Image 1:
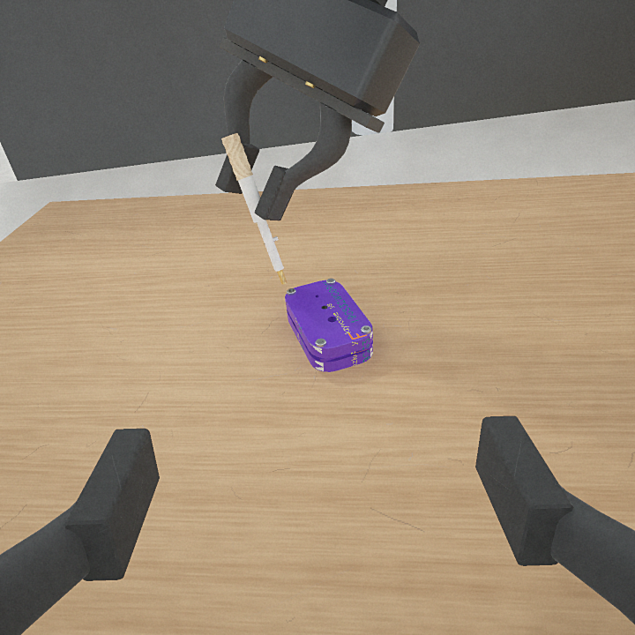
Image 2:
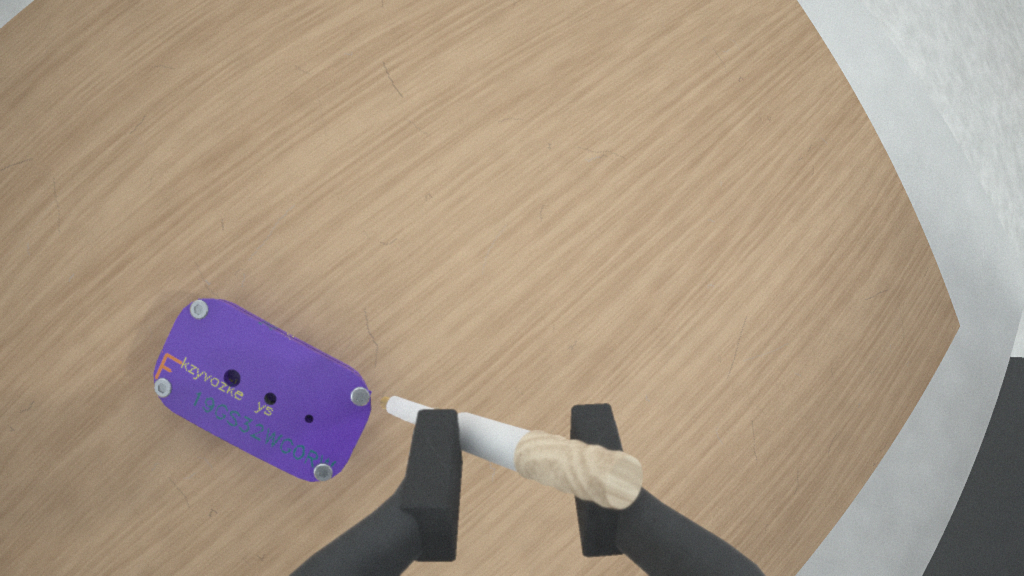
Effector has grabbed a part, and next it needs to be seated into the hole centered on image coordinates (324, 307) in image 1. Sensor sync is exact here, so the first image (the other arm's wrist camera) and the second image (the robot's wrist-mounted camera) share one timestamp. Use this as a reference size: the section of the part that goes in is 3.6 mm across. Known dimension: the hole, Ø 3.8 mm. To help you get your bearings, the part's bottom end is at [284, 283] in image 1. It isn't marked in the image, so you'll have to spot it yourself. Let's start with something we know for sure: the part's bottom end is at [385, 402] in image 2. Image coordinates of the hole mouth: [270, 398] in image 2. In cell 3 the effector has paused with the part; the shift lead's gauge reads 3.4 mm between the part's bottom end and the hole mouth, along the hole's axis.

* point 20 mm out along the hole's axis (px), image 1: [321, 278]
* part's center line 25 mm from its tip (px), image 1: [270, 246]
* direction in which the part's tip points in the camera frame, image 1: [0.32, 0.89, 0.33]
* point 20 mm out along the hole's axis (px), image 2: [262, 410]
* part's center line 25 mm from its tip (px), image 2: [427, 418]
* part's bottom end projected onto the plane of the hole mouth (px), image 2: [384, 400]
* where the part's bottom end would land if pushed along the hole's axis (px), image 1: [285, 288]
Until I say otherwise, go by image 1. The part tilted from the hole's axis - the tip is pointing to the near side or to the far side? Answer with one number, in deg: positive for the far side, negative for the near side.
-16.6
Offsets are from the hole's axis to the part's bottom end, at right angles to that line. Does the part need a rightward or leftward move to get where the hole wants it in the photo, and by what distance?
Rightward, 22.4 mm
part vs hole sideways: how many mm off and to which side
22.4 mm, left
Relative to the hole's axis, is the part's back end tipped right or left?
left
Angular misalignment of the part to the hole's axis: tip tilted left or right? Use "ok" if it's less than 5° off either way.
right
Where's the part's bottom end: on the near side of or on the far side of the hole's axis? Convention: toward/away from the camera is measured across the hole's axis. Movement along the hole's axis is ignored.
far side
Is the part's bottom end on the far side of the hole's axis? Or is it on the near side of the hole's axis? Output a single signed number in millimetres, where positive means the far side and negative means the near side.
+26.2
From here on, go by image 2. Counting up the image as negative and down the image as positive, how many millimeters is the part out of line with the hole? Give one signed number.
+0.8 mm
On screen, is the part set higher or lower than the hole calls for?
lower
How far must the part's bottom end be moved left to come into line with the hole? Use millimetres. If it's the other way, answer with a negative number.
+34.5
